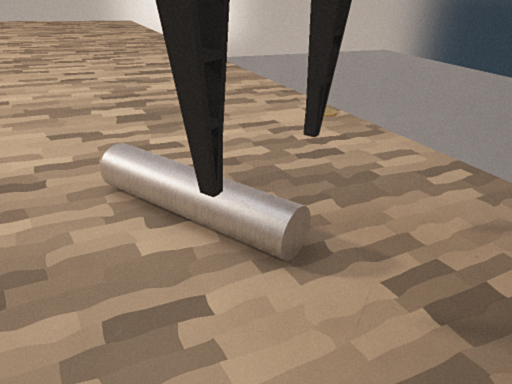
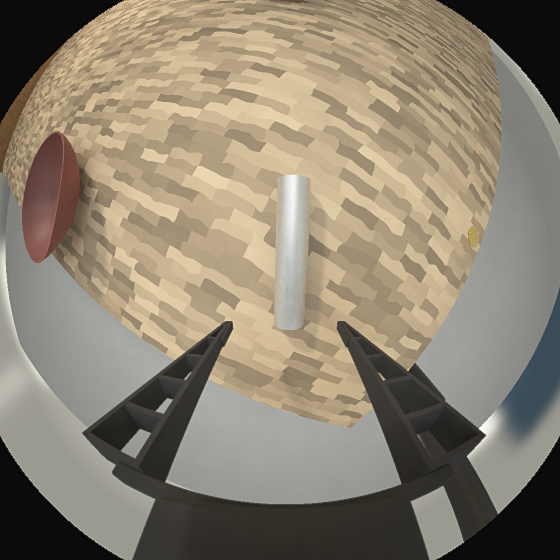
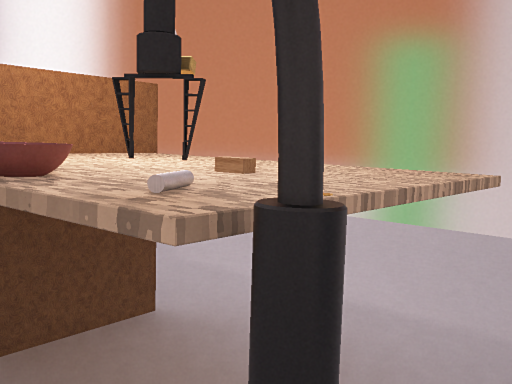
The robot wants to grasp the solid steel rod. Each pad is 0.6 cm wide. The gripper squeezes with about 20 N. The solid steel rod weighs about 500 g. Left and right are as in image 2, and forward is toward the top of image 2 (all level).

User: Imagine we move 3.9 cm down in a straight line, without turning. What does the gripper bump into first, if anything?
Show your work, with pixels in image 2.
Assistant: Path of the gripper's tip: (284, 325) to (284, 305)
Height above the table: 4.7 cm to 0.8 cm
Nothing is in the way.
Answer: Nothing
